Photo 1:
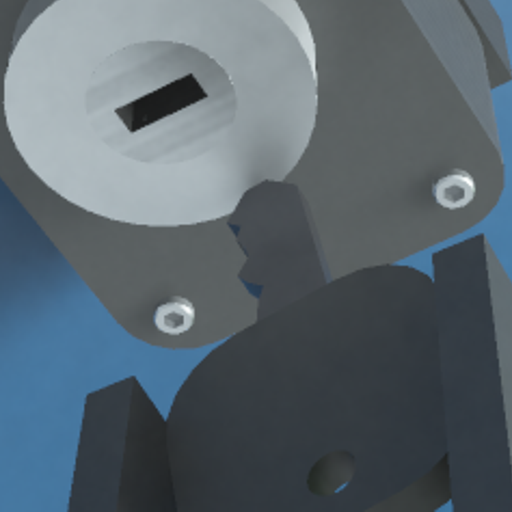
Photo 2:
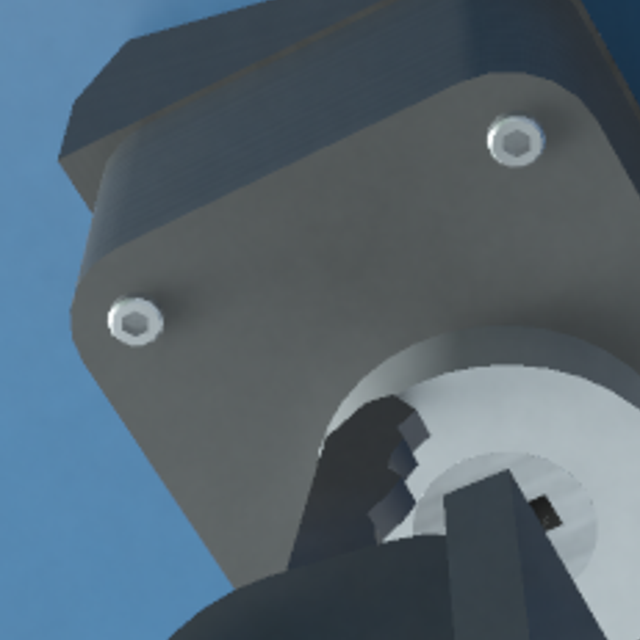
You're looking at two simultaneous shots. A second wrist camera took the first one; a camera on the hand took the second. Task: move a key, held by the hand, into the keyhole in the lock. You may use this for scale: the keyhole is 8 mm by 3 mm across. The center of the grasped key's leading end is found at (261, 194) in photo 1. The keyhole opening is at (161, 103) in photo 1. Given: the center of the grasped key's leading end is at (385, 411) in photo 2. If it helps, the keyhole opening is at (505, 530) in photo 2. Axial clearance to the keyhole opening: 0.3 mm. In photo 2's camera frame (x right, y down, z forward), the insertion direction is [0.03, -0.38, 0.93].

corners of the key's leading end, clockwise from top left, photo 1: (244, 191), (266, 179), (278, 197), (256, 209)
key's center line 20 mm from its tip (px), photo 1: (299, 332)
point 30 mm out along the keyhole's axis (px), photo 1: (143, 340)
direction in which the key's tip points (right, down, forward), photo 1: [-0.18, -0.41, 0.89]
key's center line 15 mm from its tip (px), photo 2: (350, 545)
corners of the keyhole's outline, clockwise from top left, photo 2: (446, 536), (545, 493), (563, 524), (465, 567)
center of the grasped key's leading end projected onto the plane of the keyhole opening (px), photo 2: (385, 408)
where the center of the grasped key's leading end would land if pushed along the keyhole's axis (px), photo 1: (261, 192)

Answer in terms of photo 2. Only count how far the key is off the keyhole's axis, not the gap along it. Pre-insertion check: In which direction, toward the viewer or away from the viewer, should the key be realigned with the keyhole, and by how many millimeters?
Away from the viewer, 10.5 mm

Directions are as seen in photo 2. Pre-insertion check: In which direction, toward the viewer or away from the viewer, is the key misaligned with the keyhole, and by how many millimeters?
Toward the viewer, 10.5 mm

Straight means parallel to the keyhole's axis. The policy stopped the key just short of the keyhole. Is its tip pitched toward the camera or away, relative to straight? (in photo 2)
Its tip is pitched toward the camera.

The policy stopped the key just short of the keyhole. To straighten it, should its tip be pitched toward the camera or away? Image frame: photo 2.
Its tip should be pitched away from the camera.

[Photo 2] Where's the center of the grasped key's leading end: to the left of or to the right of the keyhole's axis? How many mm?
left, 8.2 mm

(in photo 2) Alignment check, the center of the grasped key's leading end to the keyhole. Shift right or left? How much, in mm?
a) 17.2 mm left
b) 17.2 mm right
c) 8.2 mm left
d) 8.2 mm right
d

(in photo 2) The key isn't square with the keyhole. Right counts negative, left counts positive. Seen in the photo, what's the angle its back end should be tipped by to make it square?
-9°

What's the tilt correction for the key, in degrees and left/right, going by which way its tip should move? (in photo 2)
9° left

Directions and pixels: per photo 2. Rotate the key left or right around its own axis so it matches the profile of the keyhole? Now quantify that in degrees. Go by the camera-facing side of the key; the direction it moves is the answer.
left, 2 degrees

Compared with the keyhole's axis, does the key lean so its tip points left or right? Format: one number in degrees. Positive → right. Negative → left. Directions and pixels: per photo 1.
-9
